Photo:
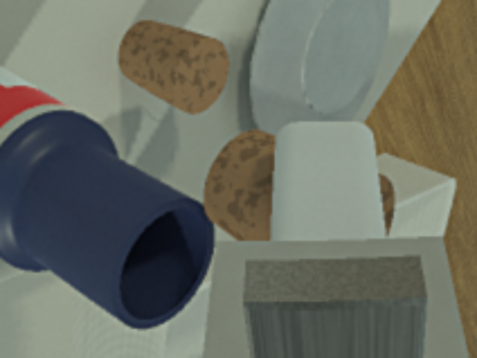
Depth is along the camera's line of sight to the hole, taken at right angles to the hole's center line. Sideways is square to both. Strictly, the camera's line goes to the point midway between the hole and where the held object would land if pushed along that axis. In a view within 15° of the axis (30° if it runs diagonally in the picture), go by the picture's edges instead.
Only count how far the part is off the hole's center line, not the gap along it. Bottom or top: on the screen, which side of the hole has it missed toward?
top

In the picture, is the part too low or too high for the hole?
It's too high in the picture.

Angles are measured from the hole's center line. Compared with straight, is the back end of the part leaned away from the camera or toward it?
Toward the camera

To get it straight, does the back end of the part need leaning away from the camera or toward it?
Away from the camera

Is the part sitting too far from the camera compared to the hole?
Yes

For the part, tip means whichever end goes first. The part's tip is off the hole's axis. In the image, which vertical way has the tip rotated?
Up

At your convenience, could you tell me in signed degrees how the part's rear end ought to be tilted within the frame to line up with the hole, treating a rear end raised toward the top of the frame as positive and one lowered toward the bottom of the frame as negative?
+2°
